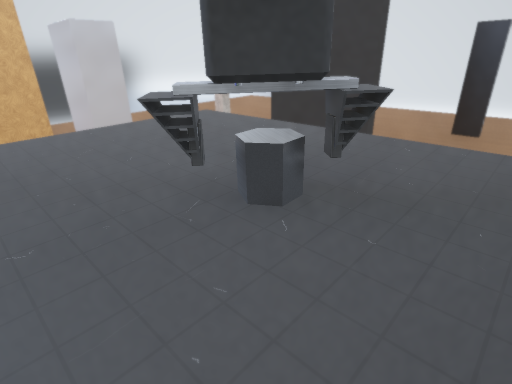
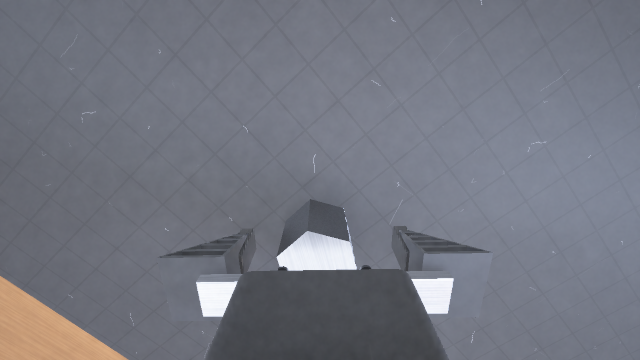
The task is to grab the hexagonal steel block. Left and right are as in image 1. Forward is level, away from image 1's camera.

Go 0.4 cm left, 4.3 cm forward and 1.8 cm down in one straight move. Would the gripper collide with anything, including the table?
No.
